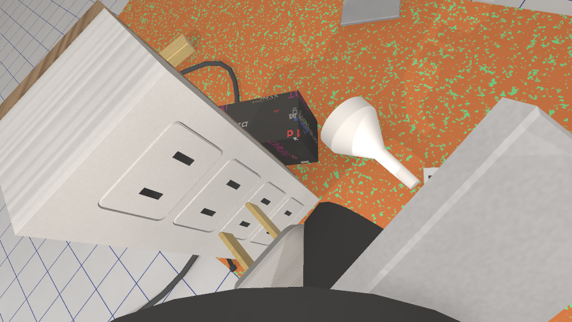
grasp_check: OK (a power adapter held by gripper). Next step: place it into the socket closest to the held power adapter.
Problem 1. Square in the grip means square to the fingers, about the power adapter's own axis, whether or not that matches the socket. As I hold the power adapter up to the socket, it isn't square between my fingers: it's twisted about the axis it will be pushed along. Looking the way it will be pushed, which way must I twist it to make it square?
Counterclockwise
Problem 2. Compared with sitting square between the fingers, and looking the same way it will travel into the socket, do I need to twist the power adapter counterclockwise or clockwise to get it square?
counterclockwise
